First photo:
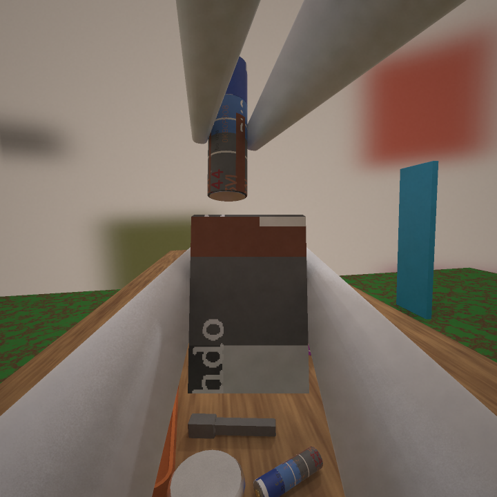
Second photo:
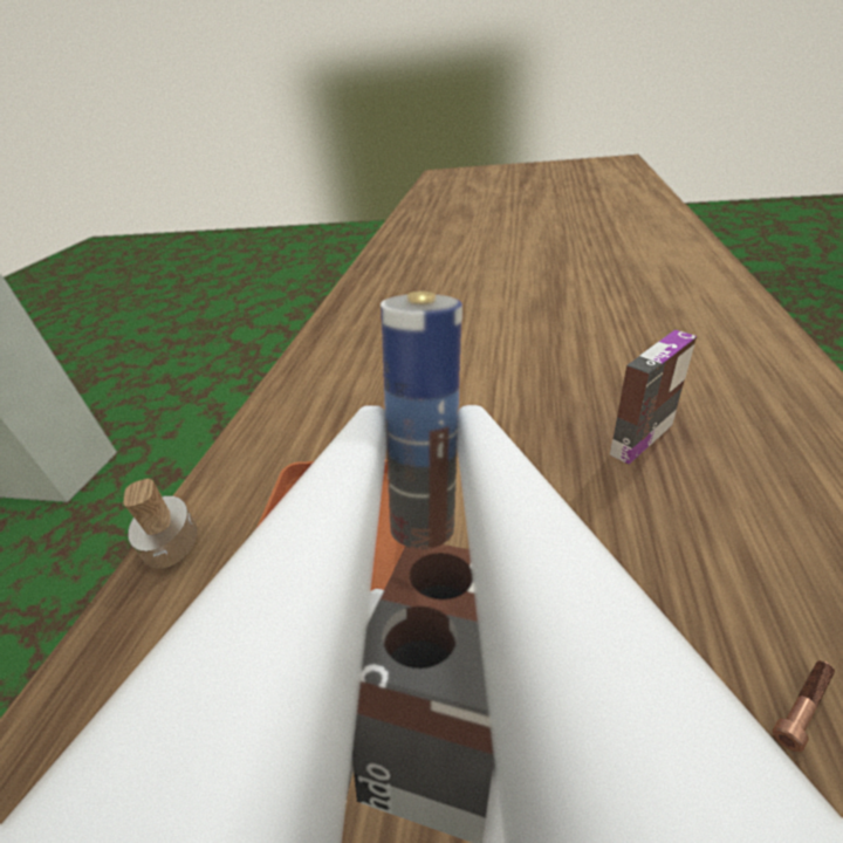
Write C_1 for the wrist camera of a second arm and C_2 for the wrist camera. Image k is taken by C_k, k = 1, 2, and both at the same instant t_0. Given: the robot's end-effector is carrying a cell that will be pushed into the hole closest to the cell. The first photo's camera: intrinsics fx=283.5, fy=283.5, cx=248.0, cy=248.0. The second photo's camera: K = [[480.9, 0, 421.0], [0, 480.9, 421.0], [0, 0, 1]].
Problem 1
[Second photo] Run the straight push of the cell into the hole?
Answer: No. Move the cell 4 mm to the right and 1 mm toward the viewer. Then guide it straight in.
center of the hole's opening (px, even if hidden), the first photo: [239, 232]
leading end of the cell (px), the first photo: [227, 196]
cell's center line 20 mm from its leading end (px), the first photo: [227, 143]
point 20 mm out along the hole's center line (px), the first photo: [240, 177]
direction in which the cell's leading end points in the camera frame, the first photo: [0.00, 1.00, -0.10]
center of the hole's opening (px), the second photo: [441, 574]
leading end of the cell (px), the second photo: [422, 528]
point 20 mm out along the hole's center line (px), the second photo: [442, 504]
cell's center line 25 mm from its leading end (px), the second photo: [421, 428]
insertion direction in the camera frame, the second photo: [0.00, 0.90, 0.44]
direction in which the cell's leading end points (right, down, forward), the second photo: [0.00, 0.90, 0.44]
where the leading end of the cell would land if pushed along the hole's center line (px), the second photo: [422, 572]
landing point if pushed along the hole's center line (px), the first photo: [227, 231]
